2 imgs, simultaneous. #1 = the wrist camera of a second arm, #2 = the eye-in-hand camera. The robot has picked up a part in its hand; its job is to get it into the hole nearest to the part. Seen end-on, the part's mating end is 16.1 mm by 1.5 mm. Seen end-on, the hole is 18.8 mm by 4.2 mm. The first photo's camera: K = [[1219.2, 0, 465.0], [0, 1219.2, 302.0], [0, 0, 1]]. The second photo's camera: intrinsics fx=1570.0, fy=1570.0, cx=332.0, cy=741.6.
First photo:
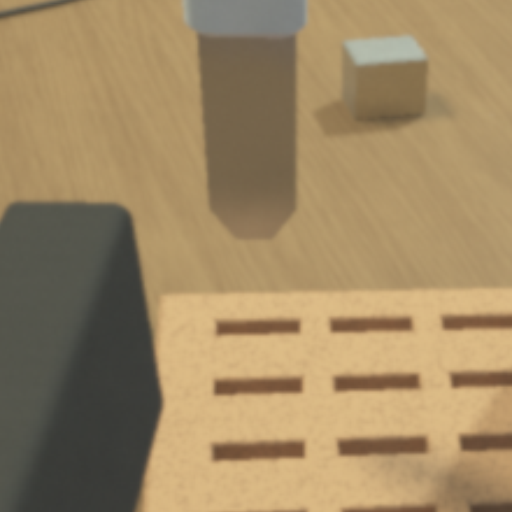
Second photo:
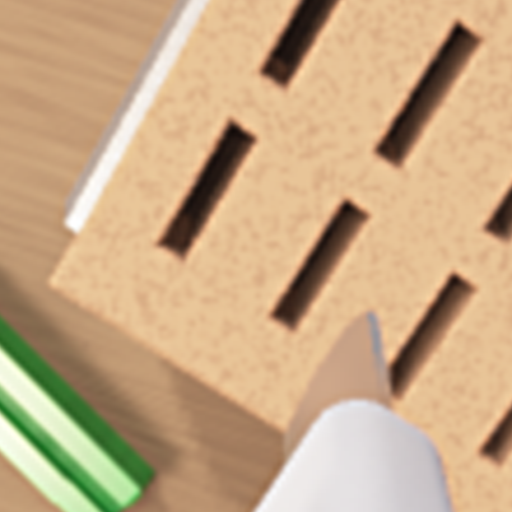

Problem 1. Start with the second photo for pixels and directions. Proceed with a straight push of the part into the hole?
Yes. It's lined up and straight, so slide it straight in.
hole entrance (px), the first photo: [258, 385]
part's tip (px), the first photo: [254, 238]
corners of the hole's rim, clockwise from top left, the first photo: [214, 379], [302, 376], [303, 391], [213, 394]
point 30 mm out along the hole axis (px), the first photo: [254, 284]
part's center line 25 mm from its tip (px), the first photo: [250, 132]
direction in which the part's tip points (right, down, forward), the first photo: [-0.09, 0.71, 0.70]
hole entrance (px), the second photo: [319, 267]
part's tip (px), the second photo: [329, 355]
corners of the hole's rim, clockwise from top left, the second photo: [345, 198], [371, 216], [295, 334], [269, 317]
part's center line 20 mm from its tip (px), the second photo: [332, 410]
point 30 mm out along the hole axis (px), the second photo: [321, 325]
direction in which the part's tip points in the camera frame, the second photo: [-0.02, -0.49, 0.87]
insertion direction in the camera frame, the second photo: [-0.01, -0.49, 0.87]
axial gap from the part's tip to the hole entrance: 43 mm
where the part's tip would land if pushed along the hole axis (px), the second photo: [325, 267]
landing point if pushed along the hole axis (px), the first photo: [260, 387]
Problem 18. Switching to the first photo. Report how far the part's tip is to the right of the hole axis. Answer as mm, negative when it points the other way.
0
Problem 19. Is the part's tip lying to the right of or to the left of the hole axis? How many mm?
0 mm
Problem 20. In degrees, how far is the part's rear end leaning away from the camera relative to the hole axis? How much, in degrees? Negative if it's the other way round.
0
